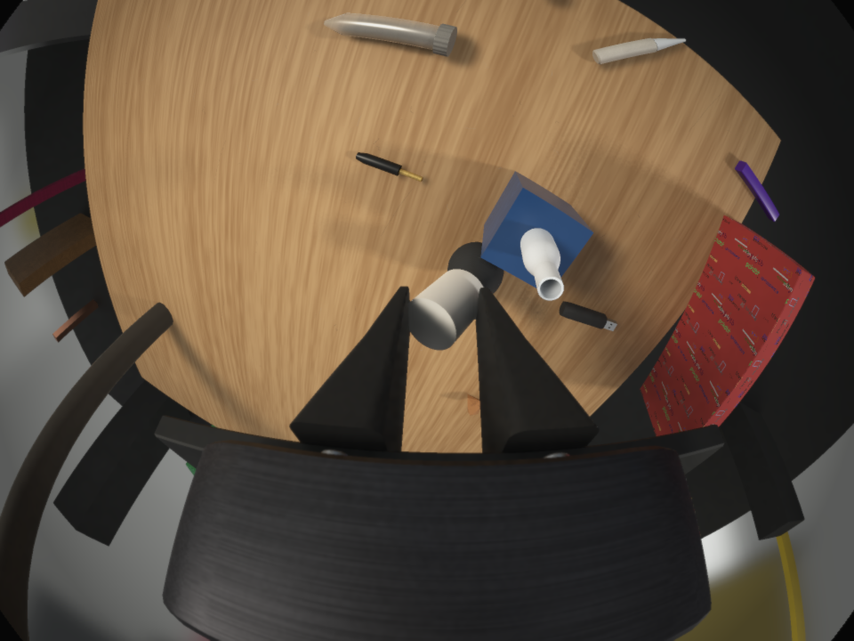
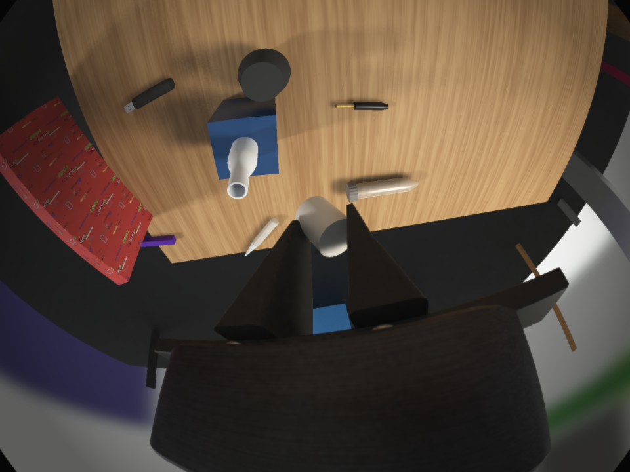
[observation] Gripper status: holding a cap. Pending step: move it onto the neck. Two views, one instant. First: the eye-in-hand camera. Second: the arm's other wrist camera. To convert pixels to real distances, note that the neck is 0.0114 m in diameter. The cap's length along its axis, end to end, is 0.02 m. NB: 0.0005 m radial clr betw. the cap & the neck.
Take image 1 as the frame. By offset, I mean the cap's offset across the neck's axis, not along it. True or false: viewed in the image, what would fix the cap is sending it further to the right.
True
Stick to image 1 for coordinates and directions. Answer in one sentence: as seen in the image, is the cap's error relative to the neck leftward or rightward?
Its error is leftward.
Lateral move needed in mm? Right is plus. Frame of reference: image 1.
32 mm
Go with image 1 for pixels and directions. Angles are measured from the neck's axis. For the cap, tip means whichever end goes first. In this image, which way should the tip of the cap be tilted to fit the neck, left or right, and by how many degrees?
Left, 21 degrees
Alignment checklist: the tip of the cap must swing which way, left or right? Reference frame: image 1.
left
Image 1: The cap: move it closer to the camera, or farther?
Farther
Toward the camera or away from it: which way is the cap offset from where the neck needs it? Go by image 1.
Toward
